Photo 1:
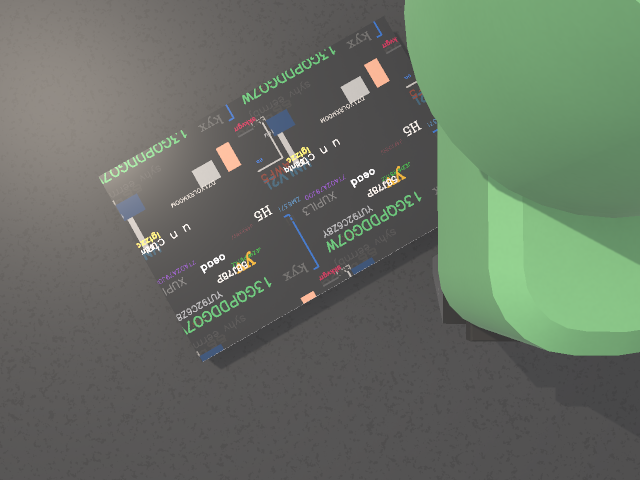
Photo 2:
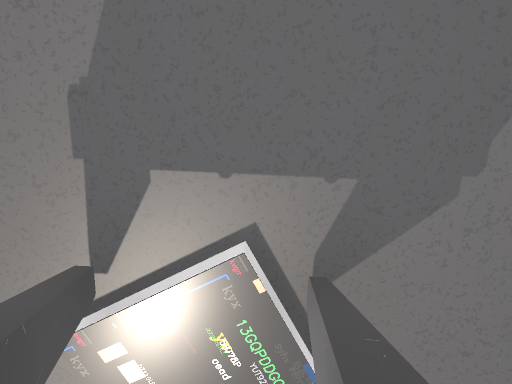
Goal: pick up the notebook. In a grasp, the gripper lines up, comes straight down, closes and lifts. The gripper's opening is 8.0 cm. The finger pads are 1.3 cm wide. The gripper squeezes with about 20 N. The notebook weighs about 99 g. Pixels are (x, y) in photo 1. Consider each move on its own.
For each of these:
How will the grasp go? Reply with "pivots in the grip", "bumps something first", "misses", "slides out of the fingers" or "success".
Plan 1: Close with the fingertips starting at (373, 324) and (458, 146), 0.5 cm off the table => bumps something first
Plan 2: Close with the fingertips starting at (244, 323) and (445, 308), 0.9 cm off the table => bumps something first
